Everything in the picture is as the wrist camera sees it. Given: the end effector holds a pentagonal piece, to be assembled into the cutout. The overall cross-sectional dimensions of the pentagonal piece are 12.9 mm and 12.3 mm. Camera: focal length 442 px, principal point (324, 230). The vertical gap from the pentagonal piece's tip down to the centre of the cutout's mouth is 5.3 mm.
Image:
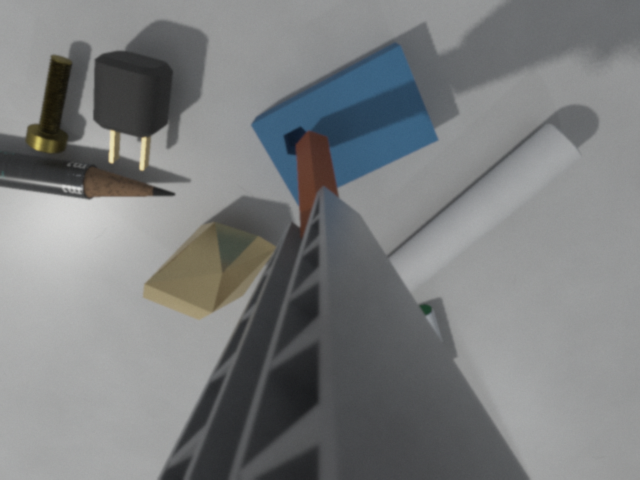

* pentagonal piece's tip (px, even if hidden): (312, 145)
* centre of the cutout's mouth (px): (298, 142)
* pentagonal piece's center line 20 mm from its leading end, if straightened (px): (311, 160)
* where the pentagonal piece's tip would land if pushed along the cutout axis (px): (313, 141)
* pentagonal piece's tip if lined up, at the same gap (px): (297, 146)
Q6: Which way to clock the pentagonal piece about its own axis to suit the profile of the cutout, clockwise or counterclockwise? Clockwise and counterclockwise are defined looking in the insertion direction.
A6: clockwise
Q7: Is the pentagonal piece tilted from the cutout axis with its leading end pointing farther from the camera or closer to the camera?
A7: closer
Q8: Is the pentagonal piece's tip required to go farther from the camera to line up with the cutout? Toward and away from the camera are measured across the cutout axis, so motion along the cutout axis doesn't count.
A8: yes
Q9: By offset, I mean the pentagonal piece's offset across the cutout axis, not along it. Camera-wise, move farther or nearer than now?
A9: Farther
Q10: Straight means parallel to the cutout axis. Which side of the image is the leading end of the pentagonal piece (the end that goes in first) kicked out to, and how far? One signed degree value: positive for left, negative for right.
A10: 6°
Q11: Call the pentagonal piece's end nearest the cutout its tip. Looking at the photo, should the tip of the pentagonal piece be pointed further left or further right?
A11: It should be pointed further right.
